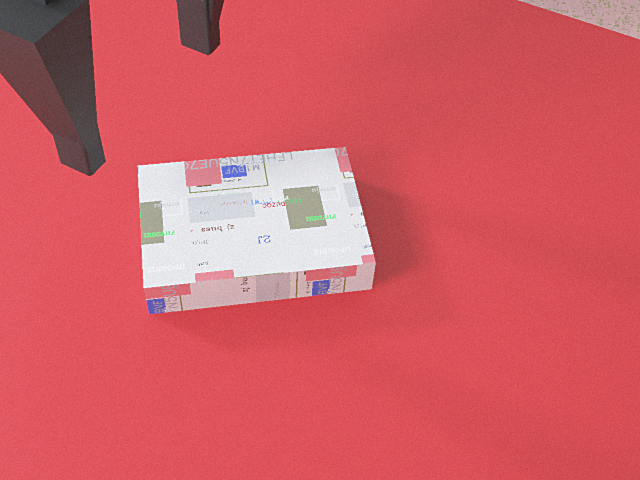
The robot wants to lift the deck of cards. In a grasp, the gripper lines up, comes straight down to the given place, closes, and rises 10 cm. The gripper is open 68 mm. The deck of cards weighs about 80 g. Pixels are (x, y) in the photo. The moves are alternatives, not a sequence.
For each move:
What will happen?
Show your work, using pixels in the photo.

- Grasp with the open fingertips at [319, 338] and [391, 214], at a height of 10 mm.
Way in: clear.
The fingers overlap it by 8 mm from their tips.
They meet a corner or a slope.
That's too steep for friction to hold.
Answer: It slips out as the fingers close.

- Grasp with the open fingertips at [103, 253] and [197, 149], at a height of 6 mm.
Way in: clear.
The fingers overlap it by 11 mm from their tips.
They meet a corner or a slope.
That's too steep for friction to hold.
Answer: It slips out as the fingers close.
